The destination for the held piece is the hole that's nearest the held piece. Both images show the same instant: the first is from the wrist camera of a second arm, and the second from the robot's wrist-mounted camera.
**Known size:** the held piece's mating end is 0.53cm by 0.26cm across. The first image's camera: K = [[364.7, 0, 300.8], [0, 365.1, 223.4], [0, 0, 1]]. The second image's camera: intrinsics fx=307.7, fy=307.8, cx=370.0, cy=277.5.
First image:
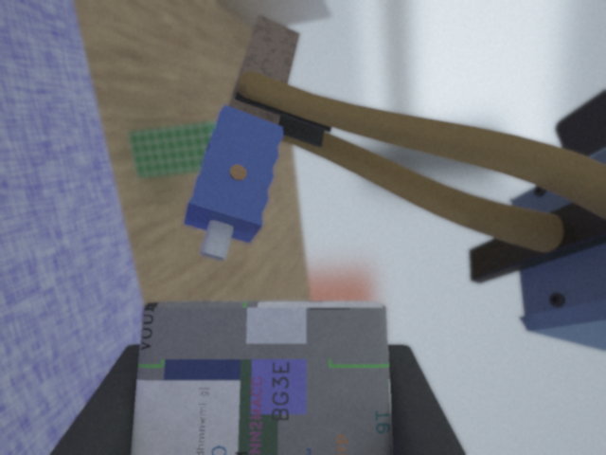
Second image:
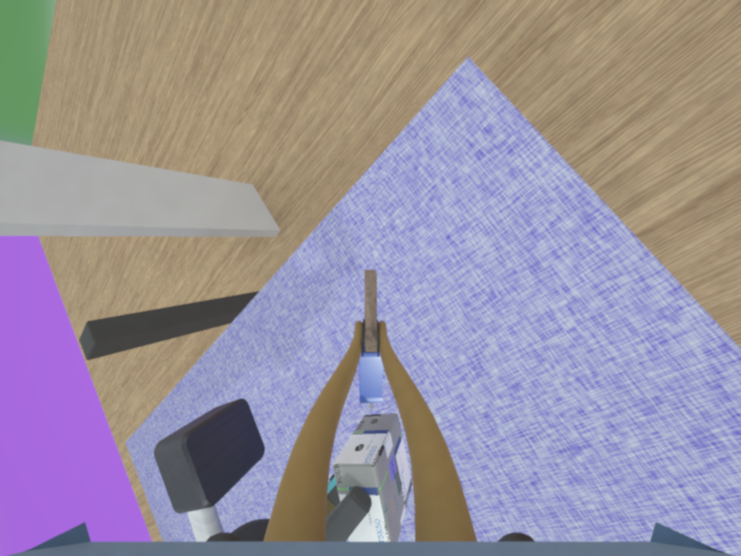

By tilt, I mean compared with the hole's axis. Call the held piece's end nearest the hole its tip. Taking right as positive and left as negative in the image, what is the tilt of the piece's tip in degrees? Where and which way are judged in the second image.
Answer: -10.2°
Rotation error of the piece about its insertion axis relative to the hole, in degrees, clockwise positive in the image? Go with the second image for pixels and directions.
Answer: -19.9
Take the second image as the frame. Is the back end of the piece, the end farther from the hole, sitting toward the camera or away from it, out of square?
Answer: Toward the camera
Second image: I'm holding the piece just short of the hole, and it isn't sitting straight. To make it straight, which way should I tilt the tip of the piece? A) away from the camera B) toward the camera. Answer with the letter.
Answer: B
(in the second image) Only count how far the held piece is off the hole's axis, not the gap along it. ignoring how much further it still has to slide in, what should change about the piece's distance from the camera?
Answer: make it farther
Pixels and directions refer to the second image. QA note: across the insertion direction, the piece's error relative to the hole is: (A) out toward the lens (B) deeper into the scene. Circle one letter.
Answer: A
